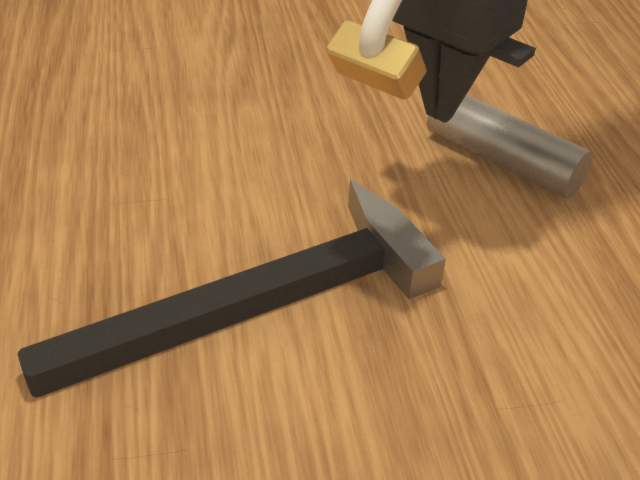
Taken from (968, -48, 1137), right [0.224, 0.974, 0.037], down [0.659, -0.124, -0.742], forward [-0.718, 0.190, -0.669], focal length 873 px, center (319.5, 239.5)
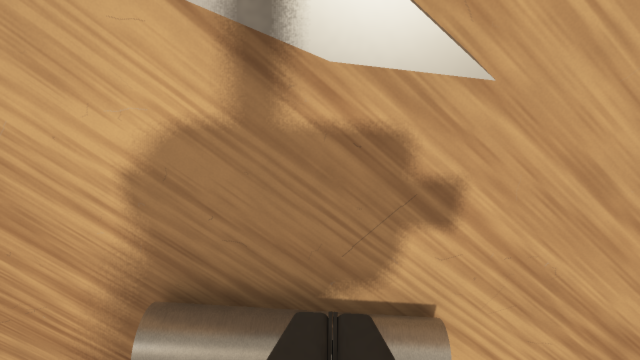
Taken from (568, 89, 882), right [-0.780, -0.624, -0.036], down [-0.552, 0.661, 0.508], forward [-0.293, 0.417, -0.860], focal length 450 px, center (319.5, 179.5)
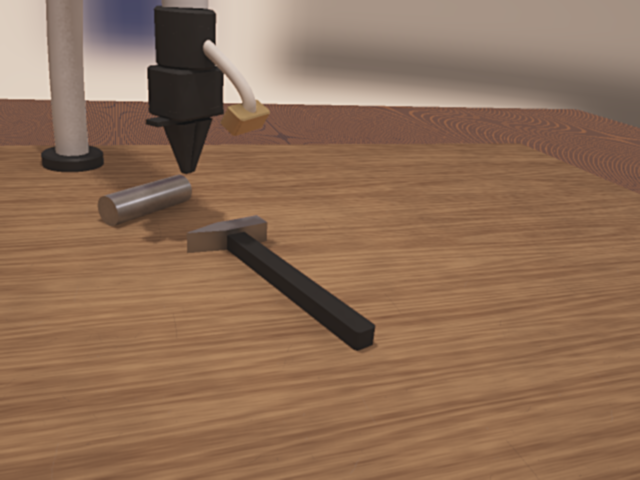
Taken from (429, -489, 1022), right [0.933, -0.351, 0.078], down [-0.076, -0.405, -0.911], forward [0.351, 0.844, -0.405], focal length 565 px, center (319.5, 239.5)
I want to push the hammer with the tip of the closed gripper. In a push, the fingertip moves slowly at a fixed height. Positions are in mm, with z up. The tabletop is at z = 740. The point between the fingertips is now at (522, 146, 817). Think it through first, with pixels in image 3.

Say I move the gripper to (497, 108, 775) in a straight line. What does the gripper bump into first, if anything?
Path of the gripper's tip: (188, 172) to (171, 220)
Height above the table: 77 mm to 35 mm
Nothing is in the way.
Answer: Nothing
